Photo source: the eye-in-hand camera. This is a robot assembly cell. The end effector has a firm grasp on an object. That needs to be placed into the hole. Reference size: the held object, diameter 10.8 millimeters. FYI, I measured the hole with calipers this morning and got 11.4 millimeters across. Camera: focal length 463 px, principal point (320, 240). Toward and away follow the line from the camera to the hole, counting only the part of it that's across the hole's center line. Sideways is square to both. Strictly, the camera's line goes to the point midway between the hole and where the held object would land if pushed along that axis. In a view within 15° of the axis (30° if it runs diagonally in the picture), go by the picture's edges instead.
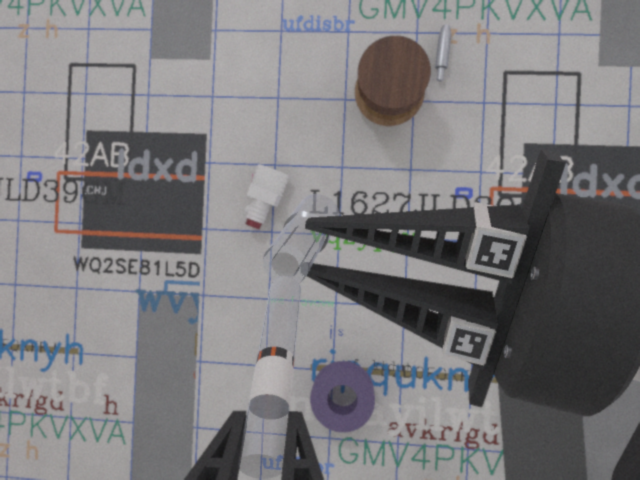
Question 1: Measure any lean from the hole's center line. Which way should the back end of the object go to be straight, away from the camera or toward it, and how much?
Toward the camera, 4 degrees.
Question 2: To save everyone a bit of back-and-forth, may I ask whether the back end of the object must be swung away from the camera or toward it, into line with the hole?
Toward
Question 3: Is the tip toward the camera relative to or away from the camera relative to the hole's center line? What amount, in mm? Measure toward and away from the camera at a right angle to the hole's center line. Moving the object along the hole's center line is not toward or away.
6.6 mm toward
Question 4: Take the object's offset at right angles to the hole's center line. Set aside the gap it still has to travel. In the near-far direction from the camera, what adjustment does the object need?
Move it farther from the camera.
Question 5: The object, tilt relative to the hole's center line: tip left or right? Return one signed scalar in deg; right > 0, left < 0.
-15
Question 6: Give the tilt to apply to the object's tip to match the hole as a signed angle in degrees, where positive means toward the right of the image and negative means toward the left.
+15°
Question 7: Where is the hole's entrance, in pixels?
(285, 265)
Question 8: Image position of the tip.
(285, 286)
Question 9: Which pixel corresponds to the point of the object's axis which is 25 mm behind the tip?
(278, 340)
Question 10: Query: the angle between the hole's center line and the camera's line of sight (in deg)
32
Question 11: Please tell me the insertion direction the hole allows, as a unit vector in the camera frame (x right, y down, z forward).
[0.23, -0.40, 0.89]
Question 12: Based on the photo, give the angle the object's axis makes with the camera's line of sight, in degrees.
41
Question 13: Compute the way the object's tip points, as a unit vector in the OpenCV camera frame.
[0.03, -0.57, 0.82]
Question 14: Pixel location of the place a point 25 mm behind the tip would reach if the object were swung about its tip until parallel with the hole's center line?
(261, 327)
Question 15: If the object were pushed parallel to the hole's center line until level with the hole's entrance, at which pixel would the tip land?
(302, 259)
